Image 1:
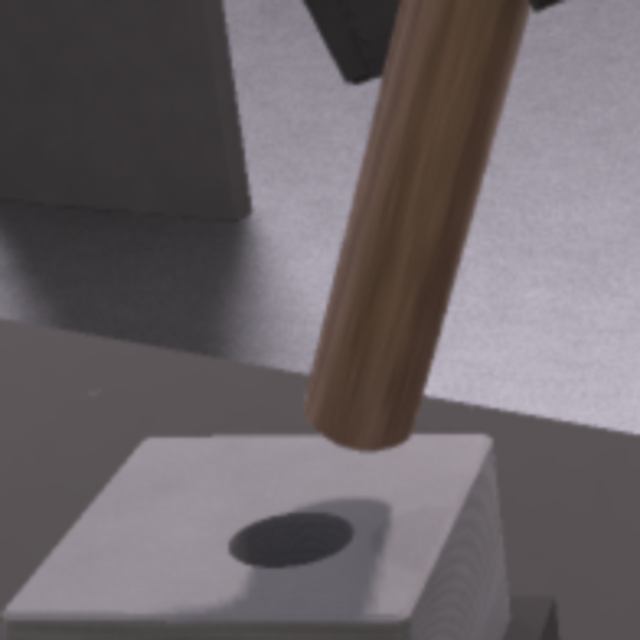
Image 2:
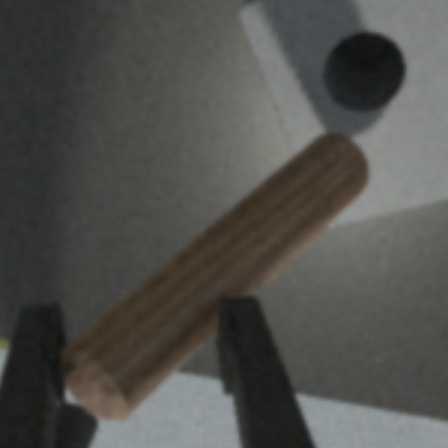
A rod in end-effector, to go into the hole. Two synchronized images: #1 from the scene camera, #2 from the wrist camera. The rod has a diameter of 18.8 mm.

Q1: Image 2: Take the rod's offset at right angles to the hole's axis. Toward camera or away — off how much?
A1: 17.6 mm away from the camera.
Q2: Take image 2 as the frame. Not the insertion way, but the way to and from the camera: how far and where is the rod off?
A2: 17.6 mm too far from the camera
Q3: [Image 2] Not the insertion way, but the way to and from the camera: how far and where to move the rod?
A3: 17.6 mm closer to the camera
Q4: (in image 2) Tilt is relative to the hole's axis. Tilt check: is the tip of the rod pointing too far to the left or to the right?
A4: right
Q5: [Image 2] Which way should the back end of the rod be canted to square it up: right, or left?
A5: It should be canted right.
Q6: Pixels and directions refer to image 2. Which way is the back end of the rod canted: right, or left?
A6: It's canted left.
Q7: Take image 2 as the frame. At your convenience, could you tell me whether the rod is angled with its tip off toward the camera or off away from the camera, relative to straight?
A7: Toward
